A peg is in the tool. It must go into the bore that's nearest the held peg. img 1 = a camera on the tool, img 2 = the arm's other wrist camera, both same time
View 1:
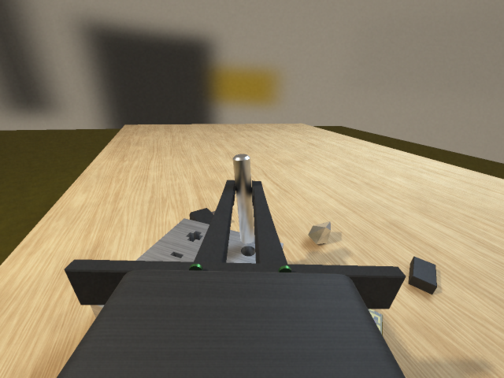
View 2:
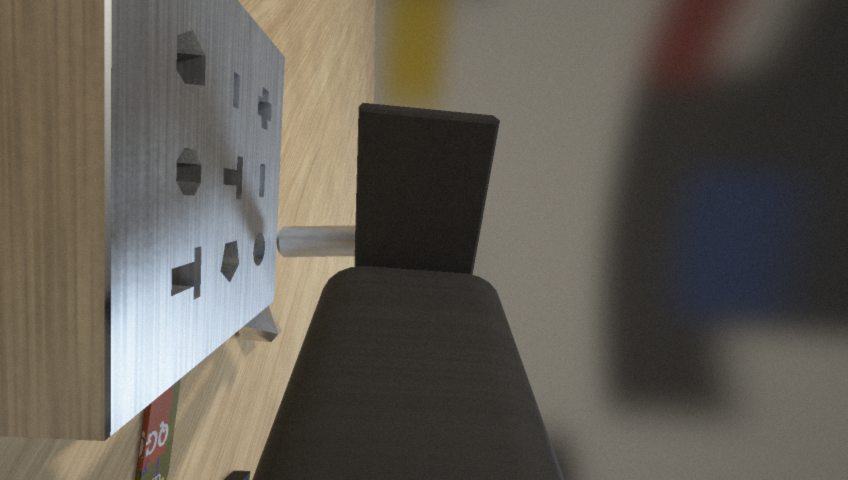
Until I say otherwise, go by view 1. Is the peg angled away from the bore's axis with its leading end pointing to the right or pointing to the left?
right
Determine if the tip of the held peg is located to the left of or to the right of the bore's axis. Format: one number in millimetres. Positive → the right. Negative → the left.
-1.0
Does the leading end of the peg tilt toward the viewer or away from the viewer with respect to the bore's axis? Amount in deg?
0°
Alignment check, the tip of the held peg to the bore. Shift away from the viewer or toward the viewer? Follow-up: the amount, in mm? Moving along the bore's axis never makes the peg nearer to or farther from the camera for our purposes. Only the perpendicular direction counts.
toward, 6.6 mm
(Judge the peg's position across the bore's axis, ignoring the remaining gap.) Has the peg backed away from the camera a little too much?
Yes
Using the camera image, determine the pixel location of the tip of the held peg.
[247, 240]
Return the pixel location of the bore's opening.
[248, 250]
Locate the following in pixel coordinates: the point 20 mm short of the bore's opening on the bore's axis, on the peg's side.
[249, 233]
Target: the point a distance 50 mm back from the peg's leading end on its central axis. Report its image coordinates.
[244, 192]
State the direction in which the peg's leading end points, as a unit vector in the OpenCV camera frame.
[0.05, 0.90, 0.43]
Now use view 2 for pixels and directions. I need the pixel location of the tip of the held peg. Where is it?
[280, 241]
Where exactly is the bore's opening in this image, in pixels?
[259, 249]
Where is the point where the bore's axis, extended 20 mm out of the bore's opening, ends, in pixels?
[308, 253]
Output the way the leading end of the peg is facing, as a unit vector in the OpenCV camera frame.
[-1.00, 0.02, -0.02]
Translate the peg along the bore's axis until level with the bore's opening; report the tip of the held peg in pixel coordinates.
[264, 240]
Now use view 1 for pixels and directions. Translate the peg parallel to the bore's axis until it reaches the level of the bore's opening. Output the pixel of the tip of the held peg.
[247, 245]
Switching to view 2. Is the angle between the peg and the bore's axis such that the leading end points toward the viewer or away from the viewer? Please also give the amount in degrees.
away, 3°
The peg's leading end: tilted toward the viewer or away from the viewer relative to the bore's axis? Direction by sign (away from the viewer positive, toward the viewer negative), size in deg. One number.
3
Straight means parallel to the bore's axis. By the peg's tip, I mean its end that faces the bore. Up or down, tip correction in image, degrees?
Up 5°
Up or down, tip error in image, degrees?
Down 5°
